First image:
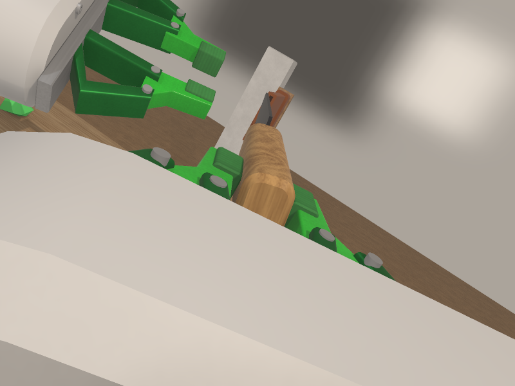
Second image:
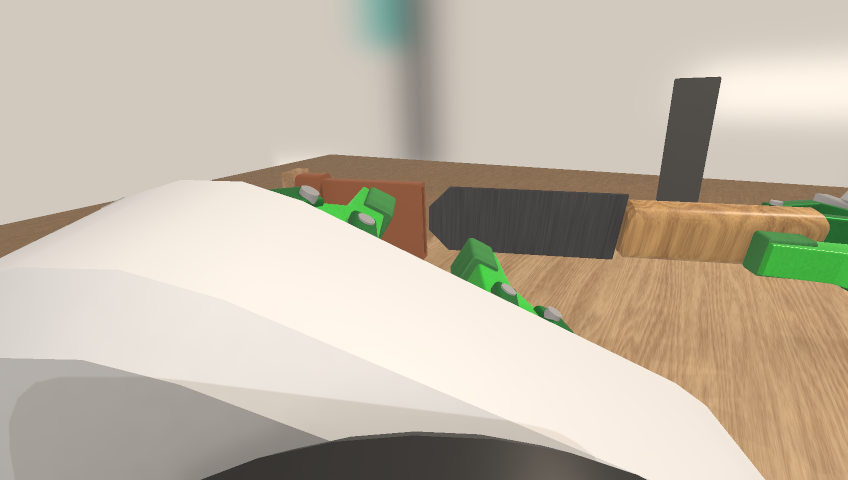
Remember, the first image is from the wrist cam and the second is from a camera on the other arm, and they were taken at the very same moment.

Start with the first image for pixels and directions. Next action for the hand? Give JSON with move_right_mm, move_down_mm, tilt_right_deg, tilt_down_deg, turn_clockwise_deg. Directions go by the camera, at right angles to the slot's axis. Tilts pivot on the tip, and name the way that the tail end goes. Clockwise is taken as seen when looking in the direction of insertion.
{"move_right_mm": -0.2, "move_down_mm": 2.2, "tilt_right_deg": -10, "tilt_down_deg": -9, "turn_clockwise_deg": 10}
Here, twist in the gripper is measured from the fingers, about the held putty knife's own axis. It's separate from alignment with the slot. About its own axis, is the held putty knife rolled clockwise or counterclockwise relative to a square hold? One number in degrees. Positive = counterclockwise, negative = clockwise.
10
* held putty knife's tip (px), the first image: (258, 114)
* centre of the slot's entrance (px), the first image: (259, 118)
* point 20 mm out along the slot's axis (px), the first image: (253, 119)
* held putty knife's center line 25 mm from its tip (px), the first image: (259, 123)
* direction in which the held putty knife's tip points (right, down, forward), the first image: [0.00, -0.36, 0.93]
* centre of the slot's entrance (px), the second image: (423, 221)
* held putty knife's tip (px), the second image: (429, 218)
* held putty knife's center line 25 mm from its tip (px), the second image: (492, 221)
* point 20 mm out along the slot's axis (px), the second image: (472, 225)
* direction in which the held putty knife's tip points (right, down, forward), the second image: [-0.99, -0.06, 0.12]
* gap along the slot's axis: 2.7 mm
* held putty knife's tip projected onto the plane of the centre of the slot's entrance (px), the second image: (422, 217)
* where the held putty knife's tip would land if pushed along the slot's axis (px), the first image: (259, 114)
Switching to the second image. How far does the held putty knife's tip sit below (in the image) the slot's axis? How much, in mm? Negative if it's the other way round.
-1.6
